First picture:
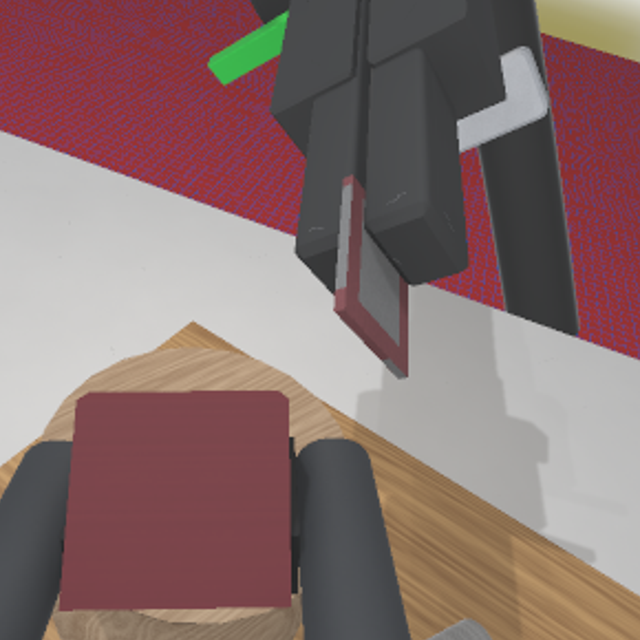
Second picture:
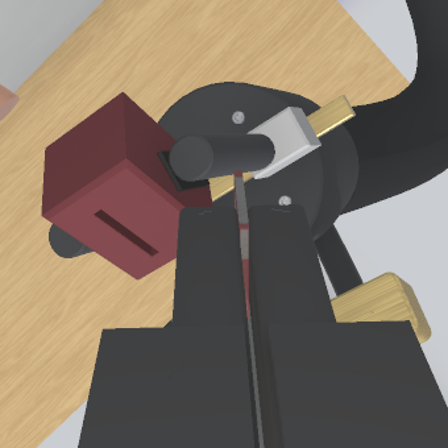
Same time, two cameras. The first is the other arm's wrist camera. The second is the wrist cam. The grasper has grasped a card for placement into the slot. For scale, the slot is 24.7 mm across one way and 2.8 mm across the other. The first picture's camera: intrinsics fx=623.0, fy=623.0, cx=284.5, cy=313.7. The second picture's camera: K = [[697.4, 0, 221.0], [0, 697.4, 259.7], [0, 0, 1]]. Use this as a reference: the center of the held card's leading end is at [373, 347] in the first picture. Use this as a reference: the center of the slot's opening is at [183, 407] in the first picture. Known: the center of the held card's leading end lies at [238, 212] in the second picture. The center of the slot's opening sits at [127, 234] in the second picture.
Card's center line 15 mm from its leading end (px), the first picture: [375, 280]
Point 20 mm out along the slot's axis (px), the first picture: [187, 299]
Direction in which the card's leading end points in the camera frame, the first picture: [-0.11, 0.81, -0.58]
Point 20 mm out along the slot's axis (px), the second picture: [130, 289]
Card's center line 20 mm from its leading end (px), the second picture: [241, 249]
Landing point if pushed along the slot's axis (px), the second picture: [233, 187]
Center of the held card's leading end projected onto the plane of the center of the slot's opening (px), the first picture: [376, 401]
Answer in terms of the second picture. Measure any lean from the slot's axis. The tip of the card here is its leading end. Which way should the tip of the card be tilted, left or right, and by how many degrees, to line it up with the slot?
Left, 5 degrees
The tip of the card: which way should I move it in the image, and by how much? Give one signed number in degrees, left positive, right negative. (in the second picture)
5°
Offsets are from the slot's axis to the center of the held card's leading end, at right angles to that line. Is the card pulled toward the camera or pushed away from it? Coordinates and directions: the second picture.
pulled
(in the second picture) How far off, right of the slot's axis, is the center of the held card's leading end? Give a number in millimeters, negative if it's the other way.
30.8
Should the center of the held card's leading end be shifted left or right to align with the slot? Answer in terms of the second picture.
Left
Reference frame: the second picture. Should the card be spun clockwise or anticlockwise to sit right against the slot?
anticlockwise
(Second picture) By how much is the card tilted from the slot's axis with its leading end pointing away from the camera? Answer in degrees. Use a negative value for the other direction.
20
